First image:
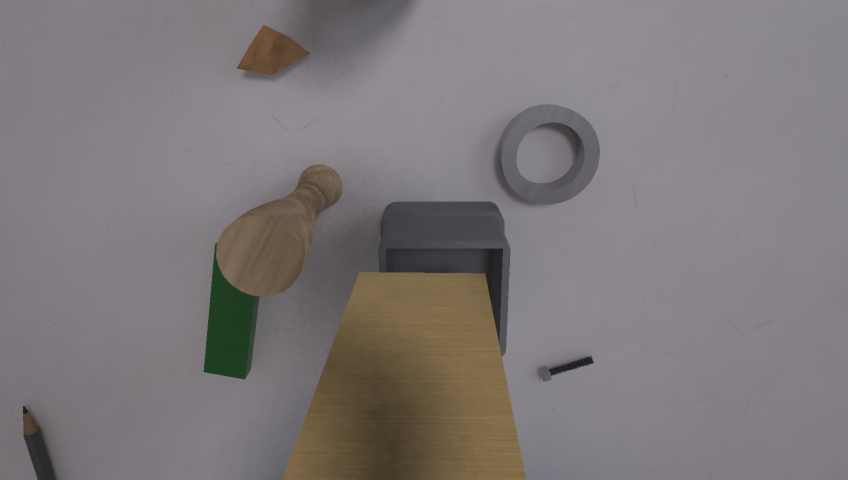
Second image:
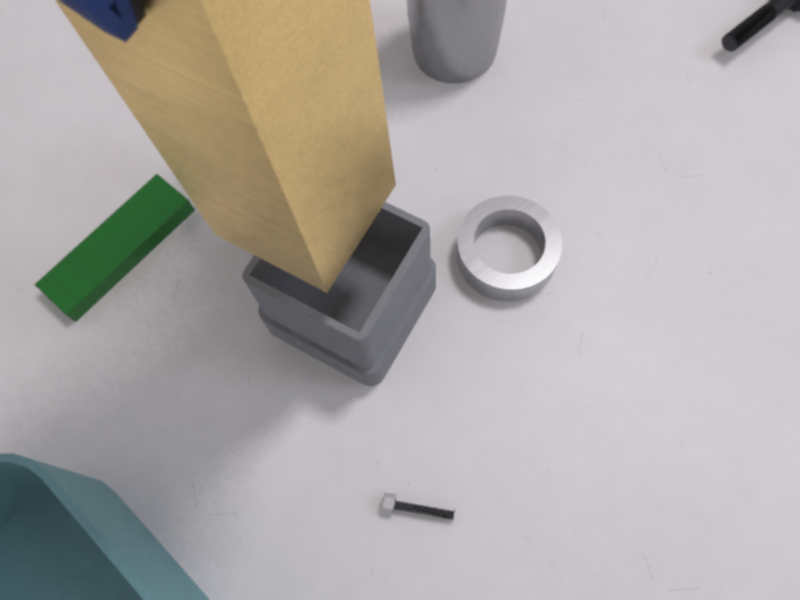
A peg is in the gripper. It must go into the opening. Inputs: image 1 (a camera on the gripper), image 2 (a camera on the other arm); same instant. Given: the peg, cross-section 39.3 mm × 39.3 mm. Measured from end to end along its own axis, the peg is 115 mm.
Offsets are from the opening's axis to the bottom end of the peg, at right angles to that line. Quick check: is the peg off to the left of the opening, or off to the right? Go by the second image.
It's off to the left.

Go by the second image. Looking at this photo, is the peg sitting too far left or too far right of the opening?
It's sitting too far left.

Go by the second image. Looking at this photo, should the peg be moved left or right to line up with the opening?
It should be moved right.

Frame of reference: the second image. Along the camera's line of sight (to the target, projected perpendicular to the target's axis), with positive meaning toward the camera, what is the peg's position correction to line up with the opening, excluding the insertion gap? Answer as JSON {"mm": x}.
{"mm": 5.7}

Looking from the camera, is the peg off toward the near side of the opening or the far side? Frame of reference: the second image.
Far side
